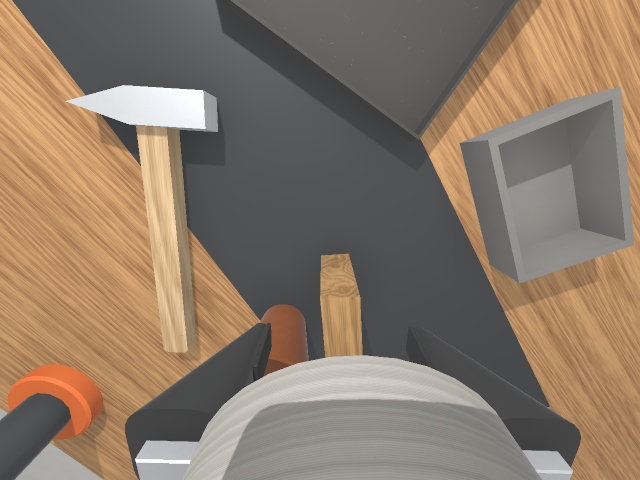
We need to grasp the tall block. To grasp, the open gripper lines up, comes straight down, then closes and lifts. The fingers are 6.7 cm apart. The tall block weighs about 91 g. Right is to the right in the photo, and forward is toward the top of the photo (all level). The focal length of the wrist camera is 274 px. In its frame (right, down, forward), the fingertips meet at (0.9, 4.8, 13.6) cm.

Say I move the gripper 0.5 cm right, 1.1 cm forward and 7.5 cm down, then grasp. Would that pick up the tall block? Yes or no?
No
